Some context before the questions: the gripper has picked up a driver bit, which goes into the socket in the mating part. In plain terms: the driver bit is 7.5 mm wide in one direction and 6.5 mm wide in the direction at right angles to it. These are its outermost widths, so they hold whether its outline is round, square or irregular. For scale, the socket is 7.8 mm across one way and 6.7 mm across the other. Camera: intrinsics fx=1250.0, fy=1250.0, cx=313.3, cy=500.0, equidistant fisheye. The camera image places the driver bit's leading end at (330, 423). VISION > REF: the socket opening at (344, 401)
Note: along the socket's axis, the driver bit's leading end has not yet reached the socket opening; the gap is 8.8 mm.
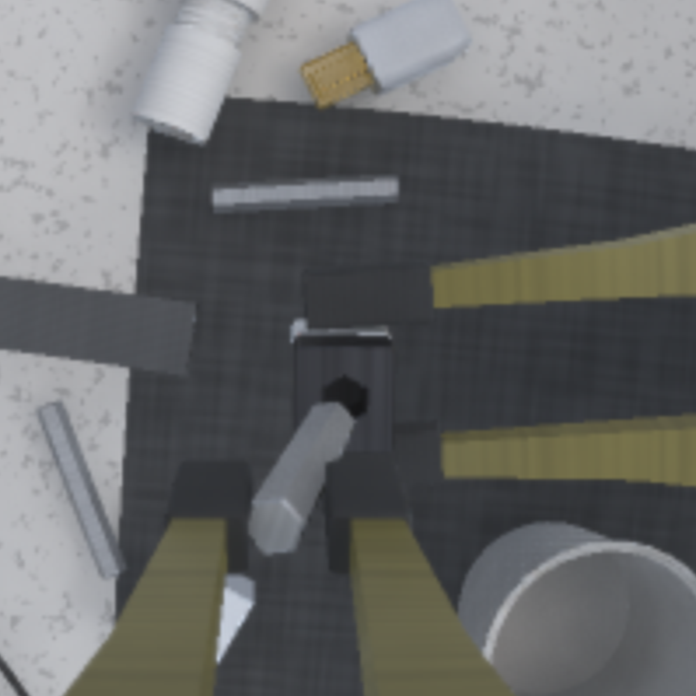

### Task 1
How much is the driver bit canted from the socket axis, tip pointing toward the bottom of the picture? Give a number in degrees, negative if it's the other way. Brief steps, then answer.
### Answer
Tip at (330, 423)
30 mm back along its center line: (297, 482)
If it were straight, that would be at (338, 485)
The difference has a component of 1.4 px toward the top of the picture
At about 7.52 px/mm, that's 1.4 / 7.52 = 0.2 mm
Its rear end leans asin(0.2 / 30) = 0° that way
Answer: 0
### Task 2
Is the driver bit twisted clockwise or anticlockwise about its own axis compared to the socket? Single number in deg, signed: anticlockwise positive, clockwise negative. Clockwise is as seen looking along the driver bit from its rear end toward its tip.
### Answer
-19
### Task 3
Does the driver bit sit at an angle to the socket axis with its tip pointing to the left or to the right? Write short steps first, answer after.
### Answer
Tip at (330, 423)
30 mm back along its center line: (297, 482)
If it were straight, that would be at (338, 485)
The difference has a component of 40.8 px to the left
At about 7.9 px/mm, that's 40.8 / 7.9 = 5.2 mm
Its rear end leans asin(5.2 / 30) = 10° that way, so its tip points to the right
Answer: Right
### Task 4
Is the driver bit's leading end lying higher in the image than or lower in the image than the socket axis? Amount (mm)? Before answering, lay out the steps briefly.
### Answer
Tip at (330, 423), socket at (344, 401)
Gap along the axis ≈ 8.8 mm
Pushed straight in, it lands at (329, 408)
Its miss has a component of 7.7 px toward the bottom of the picture
Scale that way ≈ 6.21 px/mm
Offset = 7.7 / 6.21 = 1.2 mm
Answer: Lower, 1.2 mm
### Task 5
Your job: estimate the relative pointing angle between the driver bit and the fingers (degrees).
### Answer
10 degrees
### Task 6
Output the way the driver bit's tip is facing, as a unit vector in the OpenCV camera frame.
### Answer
[0.15, -0.31, 0.94]
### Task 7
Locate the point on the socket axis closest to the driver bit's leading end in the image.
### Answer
(346, 415)
